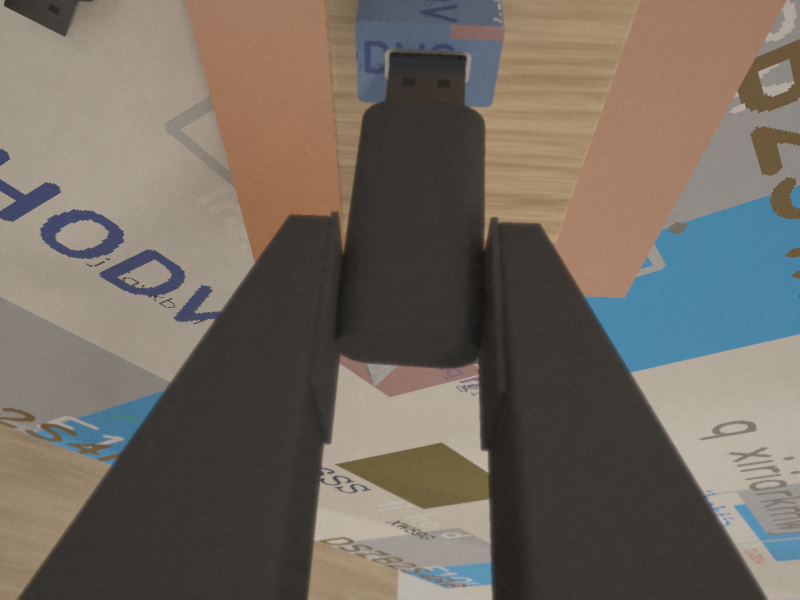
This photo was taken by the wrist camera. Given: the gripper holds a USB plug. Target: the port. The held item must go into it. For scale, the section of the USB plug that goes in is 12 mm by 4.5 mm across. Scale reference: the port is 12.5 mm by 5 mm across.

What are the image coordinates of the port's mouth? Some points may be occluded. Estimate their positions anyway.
(427, 66)
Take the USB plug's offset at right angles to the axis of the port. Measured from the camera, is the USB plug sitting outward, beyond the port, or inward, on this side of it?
Inward
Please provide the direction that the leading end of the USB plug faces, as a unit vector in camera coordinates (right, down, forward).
[0.07, -0.86, 0.51]
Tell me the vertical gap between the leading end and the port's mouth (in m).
0.0018 m
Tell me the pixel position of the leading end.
(427, 69)
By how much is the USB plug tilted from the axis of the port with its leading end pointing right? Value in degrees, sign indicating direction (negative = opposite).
2
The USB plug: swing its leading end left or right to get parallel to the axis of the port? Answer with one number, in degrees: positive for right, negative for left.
-2
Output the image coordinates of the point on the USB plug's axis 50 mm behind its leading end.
(406, 350)
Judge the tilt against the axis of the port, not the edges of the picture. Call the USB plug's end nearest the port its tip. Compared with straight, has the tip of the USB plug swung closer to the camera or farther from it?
closer
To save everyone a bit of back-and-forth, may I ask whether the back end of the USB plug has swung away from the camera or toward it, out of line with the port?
Away
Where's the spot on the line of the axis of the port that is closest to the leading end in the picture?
(427, 73)
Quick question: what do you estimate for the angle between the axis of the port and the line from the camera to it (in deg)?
37 deg
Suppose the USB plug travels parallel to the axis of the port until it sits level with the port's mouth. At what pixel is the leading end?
(427, 62)
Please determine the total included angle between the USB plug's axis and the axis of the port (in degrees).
3 deg
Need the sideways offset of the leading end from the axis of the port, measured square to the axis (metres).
0.0008 m
